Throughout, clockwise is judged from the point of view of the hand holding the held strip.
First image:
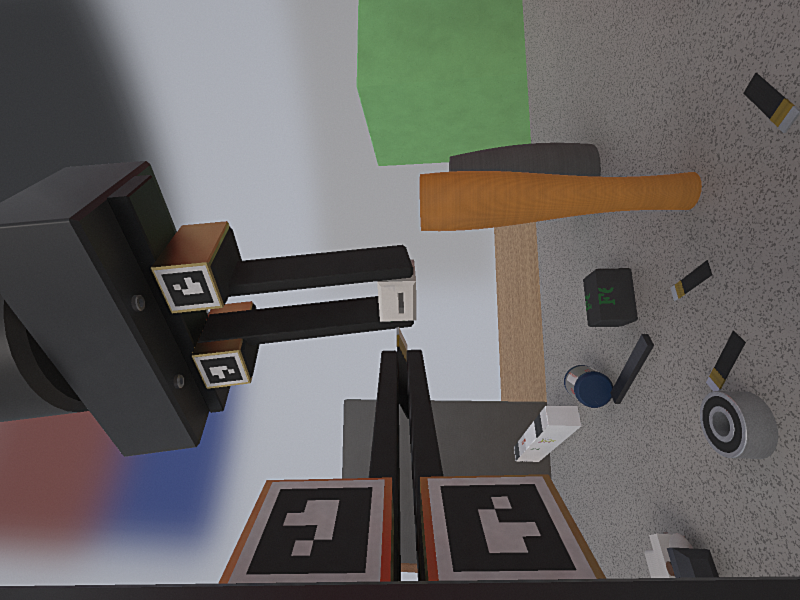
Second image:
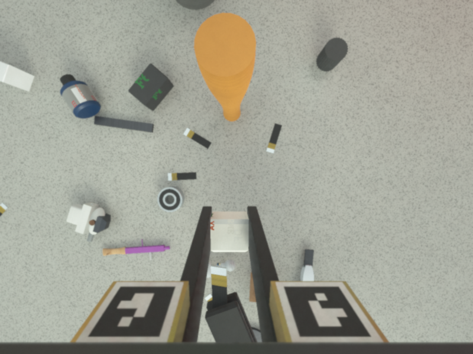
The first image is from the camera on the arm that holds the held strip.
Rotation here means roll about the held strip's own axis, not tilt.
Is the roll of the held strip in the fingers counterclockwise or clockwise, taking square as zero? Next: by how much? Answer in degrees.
Counterclockwise, 18.8 deg
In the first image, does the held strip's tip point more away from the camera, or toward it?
Away
